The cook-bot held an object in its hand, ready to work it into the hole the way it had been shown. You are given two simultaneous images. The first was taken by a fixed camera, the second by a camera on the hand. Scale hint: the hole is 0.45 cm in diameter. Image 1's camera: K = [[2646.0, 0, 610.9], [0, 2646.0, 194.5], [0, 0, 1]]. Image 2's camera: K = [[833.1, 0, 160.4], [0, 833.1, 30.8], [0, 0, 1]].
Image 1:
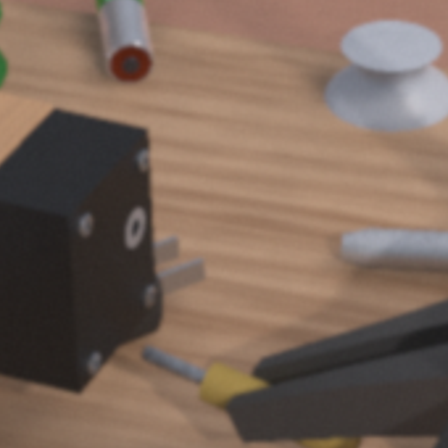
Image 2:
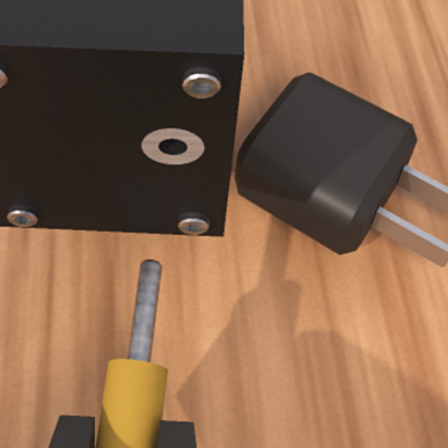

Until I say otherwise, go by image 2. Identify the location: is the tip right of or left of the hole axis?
left

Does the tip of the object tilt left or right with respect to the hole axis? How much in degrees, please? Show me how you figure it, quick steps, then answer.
Tip at [151, 261]
20 mm back along its center line: [136, 379]
If it were straight, that would be at [144, 374]
The difference has a component of 8.3 px left
At about 6.02 px/mm, that's 8.3 / 6.02 = 1.4 mm
Its rear end leans asin(1.4 / 20) = 4° that way, so its tip points right
So: right, 4°

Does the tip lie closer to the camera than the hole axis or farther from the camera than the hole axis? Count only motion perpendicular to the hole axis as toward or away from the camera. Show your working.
Image 2: tip at [151, 261], hole at [172, 146]
Image 1: tip at [143, 351], hole at [135, 227]
Let g be the gap along the axis, d the offset away from image 2's camera, and s the offset to the right in image 2
s ≈ -2.4 mm
In image 2 it looks 20.8 mm out along the axis: 0.82 g + 0.57 d + 0.01 s = 20.8
In image 1 it looks 28.6 mm across the axis (down is positive): 0.82 d - 0.58 s = 28.6
Solving: g = 2.3 mm, d = 33.2 mm
So: farther

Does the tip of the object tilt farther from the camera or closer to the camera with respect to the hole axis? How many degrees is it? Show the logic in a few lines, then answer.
If it were straight, the object would be seen about 63° from end-on
It's seen about 73° from end-on
Its rear end leans 73 - 63 = 10° farther from the camera, so its tip points closer to the camera
So: closer, 10°

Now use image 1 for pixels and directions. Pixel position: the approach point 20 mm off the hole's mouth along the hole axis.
[213, 245]

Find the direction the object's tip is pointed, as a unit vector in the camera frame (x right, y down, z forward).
[-0.91, -0.38, 0.19]

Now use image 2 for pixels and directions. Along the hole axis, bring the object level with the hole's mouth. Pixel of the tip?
[152, 249]

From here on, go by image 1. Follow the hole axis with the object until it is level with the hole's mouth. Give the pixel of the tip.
[134, 349]
